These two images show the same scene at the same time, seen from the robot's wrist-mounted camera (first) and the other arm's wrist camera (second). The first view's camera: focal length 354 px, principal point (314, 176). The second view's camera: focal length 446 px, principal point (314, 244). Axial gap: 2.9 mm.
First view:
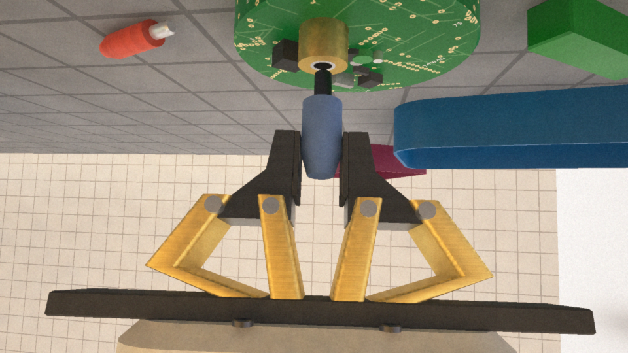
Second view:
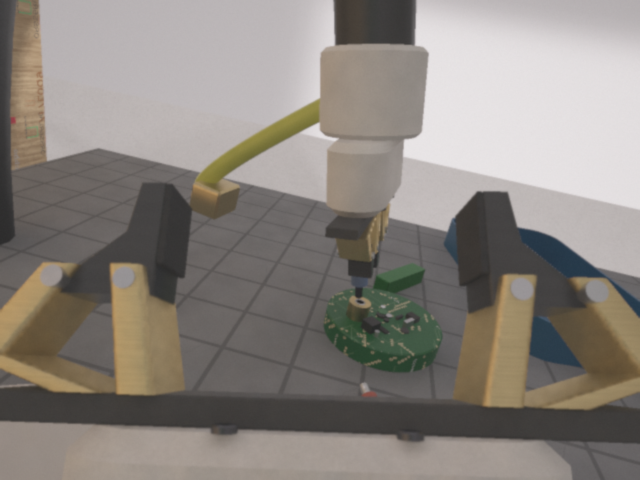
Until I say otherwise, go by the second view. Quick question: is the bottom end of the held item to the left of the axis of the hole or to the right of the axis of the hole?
left
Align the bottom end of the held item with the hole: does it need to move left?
no
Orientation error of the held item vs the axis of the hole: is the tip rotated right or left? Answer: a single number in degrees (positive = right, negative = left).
11
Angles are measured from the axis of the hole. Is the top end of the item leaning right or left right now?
Left
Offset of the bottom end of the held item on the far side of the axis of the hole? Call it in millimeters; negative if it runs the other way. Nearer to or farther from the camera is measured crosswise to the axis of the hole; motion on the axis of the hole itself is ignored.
0.4
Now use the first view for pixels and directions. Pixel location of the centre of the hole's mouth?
(322, 65)
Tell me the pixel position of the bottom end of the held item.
(323, 72)
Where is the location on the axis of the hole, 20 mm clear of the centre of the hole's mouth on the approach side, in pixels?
(321, 127)
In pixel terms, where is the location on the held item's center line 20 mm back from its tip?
(321, 131)
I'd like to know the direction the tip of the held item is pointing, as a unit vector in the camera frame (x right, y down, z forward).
[0.03, -0.96, 0.27]
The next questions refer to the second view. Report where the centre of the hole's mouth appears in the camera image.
(360, 301)
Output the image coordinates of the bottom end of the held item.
(358, 297)
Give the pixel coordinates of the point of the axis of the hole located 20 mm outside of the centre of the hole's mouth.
(366, 277)
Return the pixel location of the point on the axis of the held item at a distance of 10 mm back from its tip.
(359, 285)
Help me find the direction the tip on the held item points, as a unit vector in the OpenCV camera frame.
[-0.01, 0.94, 0.34]
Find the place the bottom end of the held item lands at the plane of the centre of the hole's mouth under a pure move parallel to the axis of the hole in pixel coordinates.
(357, 300)
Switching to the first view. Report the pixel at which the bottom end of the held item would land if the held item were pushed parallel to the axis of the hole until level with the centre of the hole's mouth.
(323, 63)
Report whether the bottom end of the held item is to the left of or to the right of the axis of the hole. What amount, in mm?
0.2 mm right
